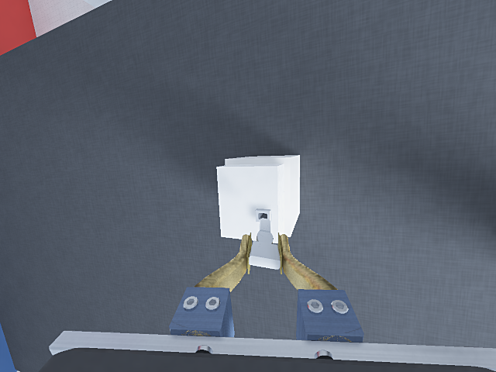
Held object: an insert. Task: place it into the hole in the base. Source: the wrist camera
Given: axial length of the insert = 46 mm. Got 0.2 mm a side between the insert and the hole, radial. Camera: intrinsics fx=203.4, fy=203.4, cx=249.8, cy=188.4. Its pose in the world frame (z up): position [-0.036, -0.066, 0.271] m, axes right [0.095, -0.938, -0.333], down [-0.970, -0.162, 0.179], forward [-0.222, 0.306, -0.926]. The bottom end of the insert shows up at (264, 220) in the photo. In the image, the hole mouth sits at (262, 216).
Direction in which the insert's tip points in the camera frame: [0.07, -0.34, 0.94]
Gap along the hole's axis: 15.9 mm
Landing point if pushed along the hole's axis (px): (270, 214)

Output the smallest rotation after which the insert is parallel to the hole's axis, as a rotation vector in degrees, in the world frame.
[-16, 8, 0]

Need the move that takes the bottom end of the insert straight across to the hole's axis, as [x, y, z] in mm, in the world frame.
[-3.2, 5.9, 0.0]

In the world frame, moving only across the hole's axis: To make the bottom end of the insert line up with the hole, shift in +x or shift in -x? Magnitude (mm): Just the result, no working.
-x, 3.2 mm

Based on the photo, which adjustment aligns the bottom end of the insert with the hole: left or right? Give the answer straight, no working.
Left

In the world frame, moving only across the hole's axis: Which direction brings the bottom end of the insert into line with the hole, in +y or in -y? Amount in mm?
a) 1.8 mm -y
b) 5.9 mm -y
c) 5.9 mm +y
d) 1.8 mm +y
c

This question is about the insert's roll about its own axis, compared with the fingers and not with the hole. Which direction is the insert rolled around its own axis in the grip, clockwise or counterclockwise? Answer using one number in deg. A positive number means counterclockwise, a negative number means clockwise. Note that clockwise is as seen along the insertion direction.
-11.6

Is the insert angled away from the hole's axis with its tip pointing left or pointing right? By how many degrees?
Left, 15.1°

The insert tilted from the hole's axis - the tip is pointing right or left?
Left

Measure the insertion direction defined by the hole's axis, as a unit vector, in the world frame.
[0.00, 0.00, -1.00]

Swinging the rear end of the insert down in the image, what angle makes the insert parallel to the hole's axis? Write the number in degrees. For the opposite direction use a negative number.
-9.1

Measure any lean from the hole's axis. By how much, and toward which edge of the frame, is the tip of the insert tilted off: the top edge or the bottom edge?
9.1° toward the top edge
